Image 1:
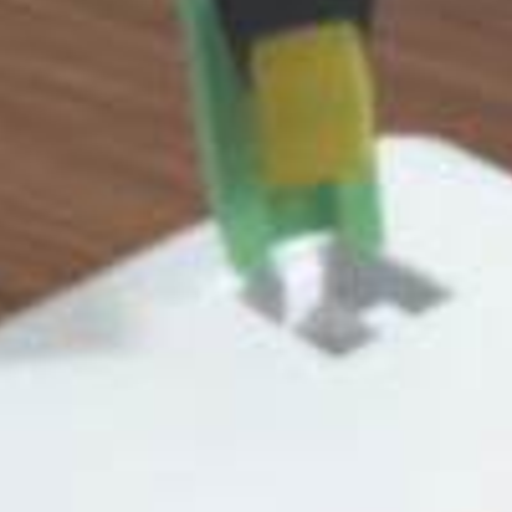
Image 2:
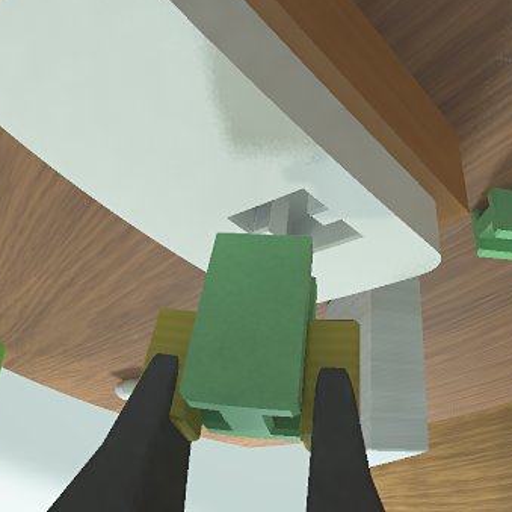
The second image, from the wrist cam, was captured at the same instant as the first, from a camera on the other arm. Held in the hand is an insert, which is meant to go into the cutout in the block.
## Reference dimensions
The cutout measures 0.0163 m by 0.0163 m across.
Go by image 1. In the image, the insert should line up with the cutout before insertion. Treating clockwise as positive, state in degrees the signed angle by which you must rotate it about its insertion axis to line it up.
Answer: -34°

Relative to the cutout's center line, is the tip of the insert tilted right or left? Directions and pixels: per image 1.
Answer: Right

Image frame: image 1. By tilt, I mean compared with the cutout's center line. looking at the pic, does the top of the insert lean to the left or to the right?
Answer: left

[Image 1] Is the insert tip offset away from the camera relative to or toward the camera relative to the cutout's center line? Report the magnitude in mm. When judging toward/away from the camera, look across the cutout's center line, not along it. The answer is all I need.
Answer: Toward, 3.9 mm

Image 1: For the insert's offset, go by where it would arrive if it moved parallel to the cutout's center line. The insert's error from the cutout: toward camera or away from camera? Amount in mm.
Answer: Toward camera, 3.9 mm.

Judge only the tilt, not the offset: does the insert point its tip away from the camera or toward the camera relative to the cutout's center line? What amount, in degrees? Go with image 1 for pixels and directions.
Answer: Away, 2 deg
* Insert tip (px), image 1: (295, 225)
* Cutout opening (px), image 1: (336, 288)
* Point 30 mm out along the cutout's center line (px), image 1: (353, 3)
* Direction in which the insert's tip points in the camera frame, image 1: [0.14, 0.72, 0.68]
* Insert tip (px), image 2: (269, 259)
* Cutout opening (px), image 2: (295, 228)
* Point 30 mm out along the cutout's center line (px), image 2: (280, 394)
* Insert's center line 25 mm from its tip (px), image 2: (248, 405)
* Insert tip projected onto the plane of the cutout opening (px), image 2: (276, 212)
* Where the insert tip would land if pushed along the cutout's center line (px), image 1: (291, 308)

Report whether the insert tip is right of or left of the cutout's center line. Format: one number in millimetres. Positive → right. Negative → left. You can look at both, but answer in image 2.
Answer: -3.6

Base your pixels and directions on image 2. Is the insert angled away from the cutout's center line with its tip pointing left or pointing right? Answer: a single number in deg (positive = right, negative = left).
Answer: 1
